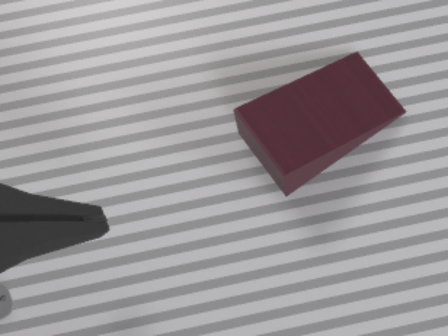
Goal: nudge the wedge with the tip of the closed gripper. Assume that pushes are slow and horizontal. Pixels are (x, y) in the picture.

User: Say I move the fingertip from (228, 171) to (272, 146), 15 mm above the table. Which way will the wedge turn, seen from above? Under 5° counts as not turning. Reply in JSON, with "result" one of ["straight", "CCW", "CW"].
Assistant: {"result": "straight"}
